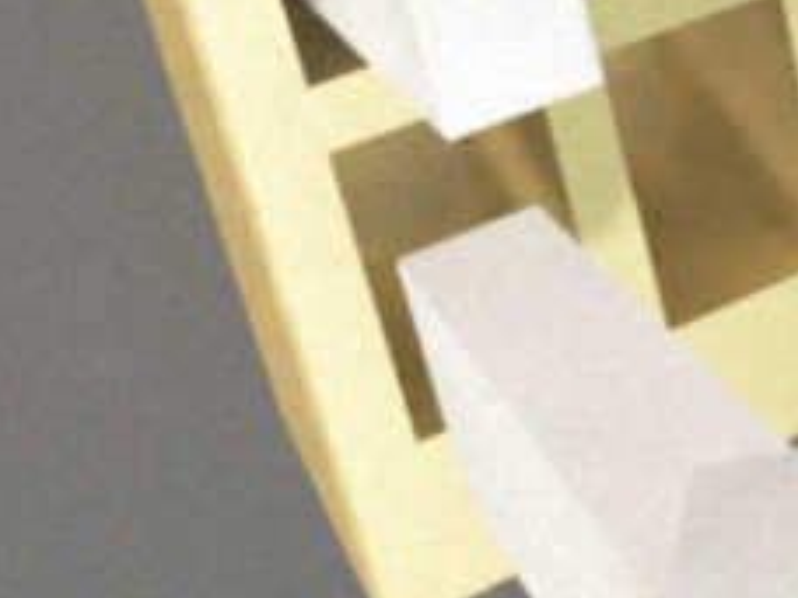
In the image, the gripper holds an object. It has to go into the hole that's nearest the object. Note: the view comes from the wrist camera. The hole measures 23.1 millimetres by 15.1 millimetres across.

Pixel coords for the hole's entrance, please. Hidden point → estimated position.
[476, 261]
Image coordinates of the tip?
[499, 348]
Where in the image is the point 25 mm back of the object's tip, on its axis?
[649, 535]
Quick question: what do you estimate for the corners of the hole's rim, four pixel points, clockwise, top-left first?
[325, 152], [537, 76], [611, 358], [416, 445]
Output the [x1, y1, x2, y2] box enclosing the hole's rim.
[325, 76, 611, 445]
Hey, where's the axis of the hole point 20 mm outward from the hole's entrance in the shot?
[573, 371]
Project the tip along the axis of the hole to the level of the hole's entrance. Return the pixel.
[441, 276]
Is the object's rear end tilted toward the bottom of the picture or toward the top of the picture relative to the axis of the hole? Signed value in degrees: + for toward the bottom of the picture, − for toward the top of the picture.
0
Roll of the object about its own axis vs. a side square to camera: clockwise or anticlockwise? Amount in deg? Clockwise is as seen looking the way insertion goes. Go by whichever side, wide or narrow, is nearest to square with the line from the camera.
Clockwise, 19°
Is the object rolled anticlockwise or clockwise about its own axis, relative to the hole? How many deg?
0°
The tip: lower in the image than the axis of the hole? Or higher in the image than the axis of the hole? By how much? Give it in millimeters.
Lower, 1 mm
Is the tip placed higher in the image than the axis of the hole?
No
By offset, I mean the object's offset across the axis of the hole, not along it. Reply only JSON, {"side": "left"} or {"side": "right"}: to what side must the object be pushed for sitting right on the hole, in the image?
{"side": "right"}
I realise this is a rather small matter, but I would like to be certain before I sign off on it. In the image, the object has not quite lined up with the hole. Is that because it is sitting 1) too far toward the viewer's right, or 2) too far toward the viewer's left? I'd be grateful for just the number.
2
